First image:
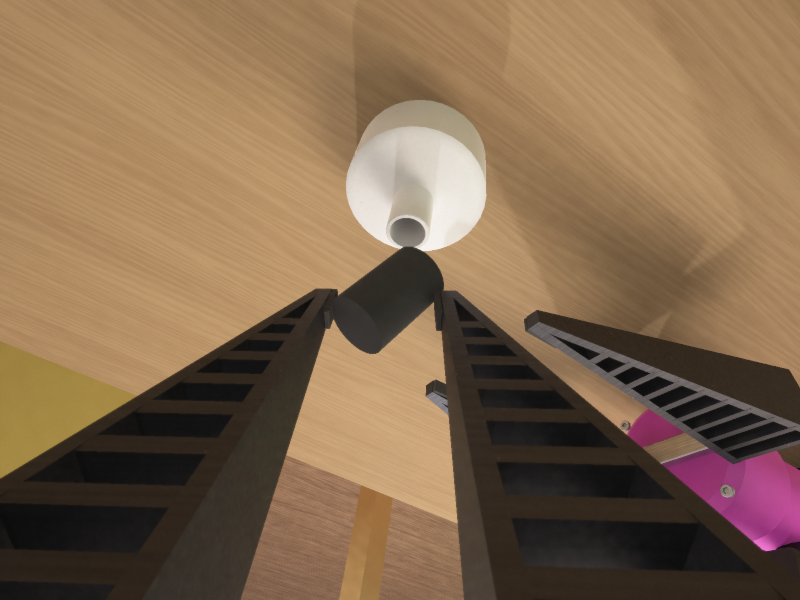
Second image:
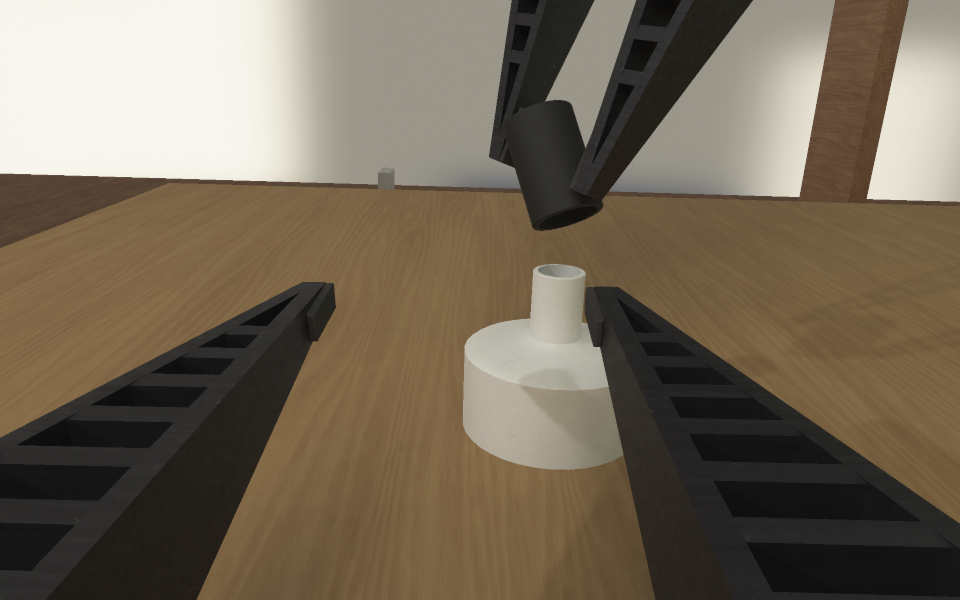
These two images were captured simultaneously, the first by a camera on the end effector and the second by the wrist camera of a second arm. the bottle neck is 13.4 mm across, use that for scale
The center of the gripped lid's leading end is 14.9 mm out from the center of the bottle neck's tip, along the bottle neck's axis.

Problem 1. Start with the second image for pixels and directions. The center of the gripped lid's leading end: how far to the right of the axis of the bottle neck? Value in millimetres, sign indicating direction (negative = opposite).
1
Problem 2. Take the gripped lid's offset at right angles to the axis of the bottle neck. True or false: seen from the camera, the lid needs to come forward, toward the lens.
False
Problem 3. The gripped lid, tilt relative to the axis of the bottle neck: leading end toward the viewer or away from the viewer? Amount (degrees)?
25° toward
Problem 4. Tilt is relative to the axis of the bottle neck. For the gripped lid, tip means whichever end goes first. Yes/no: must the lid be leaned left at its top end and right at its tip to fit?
no
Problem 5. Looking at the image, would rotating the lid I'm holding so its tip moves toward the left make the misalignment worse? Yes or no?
No
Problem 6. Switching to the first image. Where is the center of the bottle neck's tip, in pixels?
[407, 233]
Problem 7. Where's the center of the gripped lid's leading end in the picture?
[419, 273]
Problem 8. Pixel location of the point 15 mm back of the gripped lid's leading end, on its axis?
[384, 302]
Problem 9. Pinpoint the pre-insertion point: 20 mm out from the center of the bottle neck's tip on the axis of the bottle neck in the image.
[399, 275]
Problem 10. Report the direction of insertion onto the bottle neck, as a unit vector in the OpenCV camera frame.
[0.13, -0.68, 0.72]
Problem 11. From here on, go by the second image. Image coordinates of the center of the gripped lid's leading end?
[568, 218]
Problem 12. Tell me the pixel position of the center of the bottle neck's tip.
[559, 270]
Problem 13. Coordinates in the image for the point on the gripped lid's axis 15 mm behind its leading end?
[550, 160]
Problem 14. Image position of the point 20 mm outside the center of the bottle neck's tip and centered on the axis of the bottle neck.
[565, 192]
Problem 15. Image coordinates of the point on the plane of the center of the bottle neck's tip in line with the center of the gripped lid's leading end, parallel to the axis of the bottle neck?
[563, 277]
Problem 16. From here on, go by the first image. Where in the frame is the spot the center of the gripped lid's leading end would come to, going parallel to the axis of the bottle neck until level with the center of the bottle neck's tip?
[423, 242]
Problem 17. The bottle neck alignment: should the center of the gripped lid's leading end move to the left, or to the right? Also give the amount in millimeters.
5 mm left
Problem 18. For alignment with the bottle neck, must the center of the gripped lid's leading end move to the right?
No
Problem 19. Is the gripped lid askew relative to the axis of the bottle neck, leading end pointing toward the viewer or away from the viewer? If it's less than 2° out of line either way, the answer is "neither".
Toward
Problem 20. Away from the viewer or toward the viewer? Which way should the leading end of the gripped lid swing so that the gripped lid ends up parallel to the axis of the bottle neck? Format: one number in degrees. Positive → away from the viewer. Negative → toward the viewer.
5
